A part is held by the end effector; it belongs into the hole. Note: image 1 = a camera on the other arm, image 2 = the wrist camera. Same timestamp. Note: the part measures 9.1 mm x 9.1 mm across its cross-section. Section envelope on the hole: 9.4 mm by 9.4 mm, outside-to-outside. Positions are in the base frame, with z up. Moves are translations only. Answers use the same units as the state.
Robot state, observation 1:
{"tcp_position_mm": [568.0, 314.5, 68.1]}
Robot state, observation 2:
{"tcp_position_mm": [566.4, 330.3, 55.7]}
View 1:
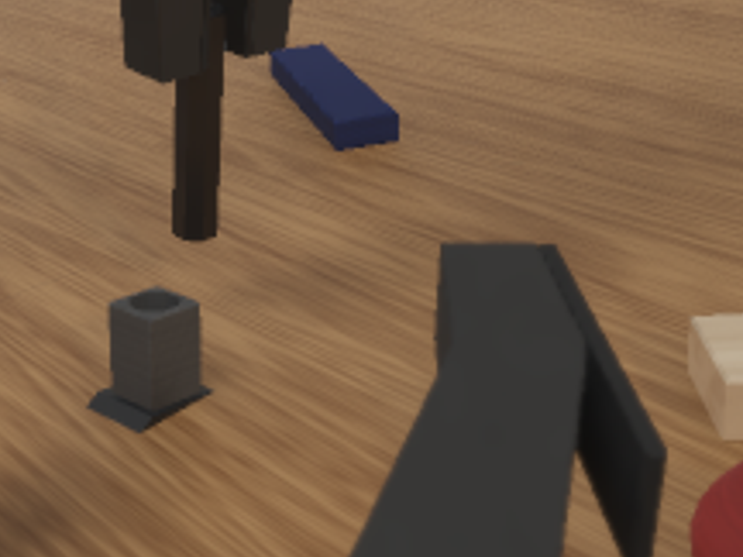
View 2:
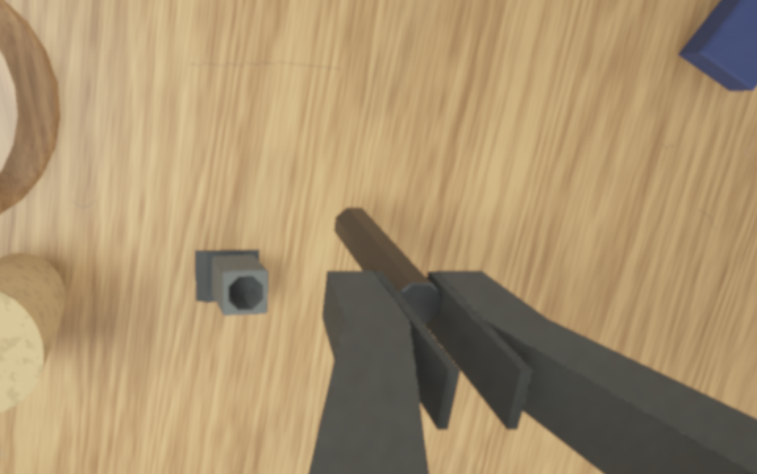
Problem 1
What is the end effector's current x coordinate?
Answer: 566.4
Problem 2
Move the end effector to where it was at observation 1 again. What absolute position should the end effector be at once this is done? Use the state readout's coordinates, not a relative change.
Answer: [568.0, 314.5, 68.1]
